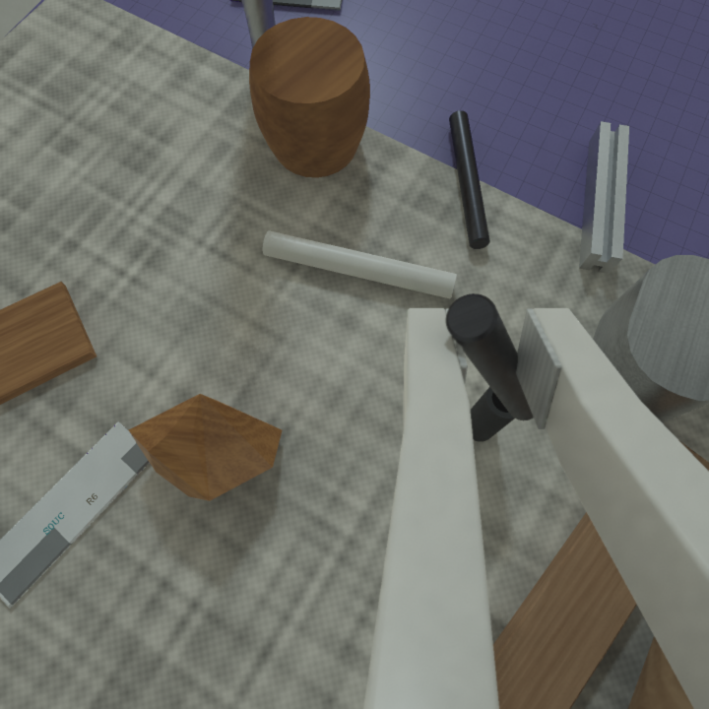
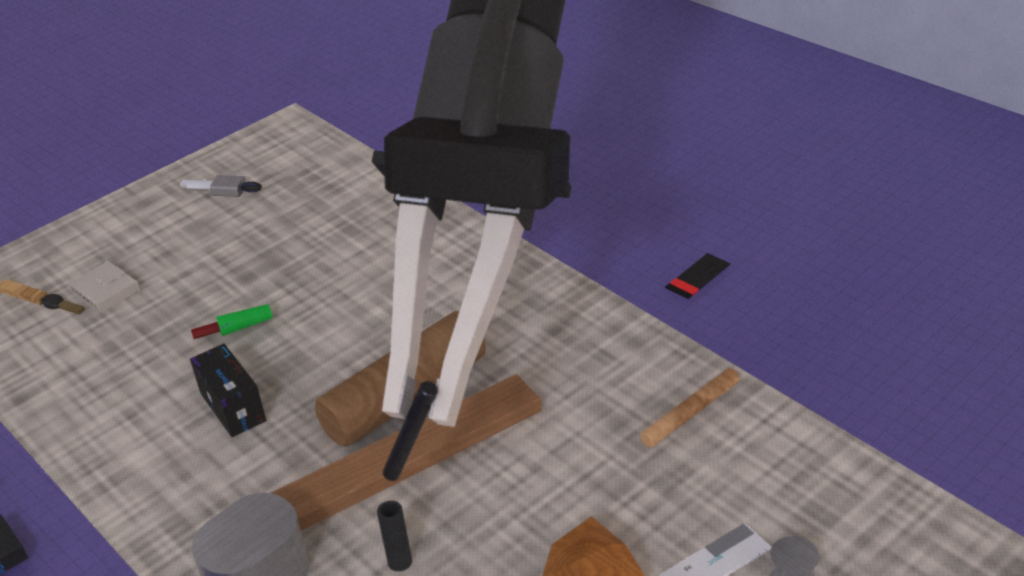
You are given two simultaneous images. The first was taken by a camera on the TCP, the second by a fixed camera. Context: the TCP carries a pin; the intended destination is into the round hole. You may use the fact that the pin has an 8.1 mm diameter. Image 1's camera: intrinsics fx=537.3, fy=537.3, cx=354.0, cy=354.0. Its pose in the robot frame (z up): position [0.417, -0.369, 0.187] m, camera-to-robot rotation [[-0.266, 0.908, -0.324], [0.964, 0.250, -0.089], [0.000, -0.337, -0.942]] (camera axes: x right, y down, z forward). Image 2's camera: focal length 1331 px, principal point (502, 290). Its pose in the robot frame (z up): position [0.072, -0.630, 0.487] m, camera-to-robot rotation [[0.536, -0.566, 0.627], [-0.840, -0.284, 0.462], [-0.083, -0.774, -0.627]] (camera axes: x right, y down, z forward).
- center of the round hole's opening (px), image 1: (506, 398)
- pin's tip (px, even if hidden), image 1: (524, 405)
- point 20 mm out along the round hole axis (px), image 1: (527, 378)
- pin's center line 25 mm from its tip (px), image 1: (508, 380)
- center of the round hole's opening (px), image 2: (389, 510)
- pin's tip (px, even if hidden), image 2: (390, 474)
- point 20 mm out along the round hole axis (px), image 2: (383, 479)
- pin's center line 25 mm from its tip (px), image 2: (405, 441)
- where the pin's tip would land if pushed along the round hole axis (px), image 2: (395, 499)
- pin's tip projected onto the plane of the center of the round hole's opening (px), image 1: (506, 420)
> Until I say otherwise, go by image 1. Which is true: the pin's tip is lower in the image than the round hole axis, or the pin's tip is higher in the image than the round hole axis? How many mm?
lower, 6.4 mm
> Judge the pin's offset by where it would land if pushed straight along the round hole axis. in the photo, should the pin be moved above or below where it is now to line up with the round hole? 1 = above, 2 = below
1
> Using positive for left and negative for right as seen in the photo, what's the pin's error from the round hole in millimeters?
+0.7 mm
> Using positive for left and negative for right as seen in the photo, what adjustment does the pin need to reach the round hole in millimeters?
-0.7 mm
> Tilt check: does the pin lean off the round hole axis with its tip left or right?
right
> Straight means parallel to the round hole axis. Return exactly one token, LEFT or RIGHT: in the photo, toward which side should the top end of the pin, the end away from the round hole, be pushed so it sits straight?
RIGHT
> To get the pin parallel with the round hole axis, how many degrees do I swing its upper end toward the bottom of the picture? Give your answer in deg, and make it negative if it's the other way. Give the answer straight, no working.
0
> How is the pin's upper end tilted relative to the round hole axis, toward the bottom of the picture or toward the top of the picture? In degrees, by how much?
0 degrees
